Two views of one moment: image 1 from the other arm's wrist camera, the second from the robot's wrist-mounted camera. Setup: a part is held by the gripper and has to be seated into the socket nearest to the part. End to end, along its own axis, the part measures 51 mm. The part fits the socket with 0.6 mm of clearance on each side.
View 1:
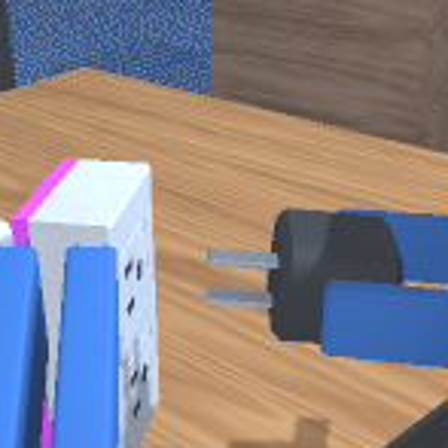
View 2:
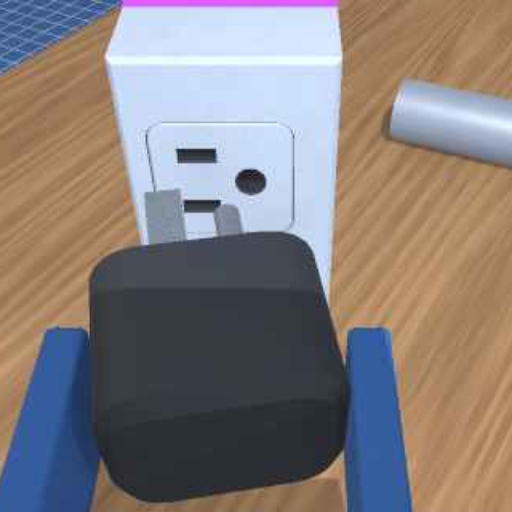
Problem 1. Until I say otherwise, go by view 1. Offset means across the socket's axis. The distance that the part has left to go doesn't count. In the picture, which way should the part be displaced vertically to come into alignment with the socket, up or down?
Down
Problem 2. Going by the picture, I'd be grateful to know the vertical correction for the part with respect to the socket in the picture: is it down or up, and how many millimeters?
Down, 5.6 mm
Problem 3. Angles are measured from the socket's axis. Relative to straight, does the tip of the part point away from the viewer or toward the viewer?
toward
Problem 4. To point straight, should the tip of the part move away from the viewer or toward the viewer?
away
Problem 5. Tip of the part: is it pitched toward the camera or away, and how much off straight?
Toward, 12°
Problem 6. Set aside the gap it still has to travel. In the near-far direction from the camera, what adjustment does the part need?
Move it farther from the camera.
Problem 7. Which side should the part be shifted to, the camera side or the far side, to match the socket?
The far side, 7.0 mm.
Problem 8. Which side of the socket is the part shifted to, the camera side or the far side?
The camera side, 7.0 mm.
